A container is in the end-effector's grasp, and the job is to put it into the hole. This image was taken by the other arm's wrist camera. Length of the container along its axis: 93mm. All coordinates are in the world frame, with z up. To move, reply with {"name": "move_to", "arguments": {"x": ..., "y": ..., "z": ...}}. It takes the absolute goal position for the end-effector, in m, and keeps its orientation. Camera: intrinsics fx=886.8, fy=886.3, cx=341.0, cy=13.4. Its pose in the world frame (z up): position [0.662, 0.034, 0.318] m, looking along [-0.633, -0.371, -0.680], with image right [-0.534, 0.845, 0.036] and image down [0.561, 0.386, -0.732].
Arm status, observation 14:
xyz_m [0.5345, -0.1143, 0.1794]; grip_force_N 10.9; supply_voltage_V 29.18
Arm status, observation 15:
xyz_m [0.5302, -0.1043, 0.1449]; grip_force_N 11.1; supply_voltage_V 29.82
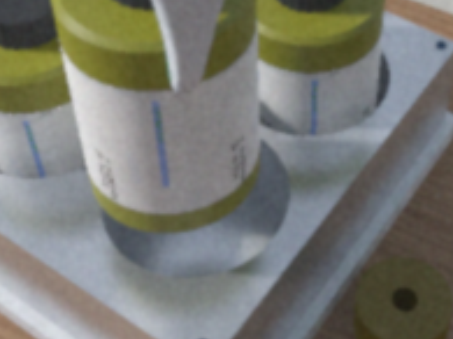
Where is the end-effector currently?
[0.5302, -0.1043, 0.1449]

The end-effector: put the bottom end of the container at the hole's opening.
{"name": "move_to", "arguments": {"x": 0.5257, "y": -0.1011, "z": 0.1275}}

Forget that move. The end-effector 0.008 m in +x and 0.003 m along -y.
{"name": "move_to", "arguments": {"x": 0.5382, "y": -0.1073, "z": 0.1449}}

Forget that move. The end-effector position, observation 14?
[0.5345, -0.1143, 0.1794]
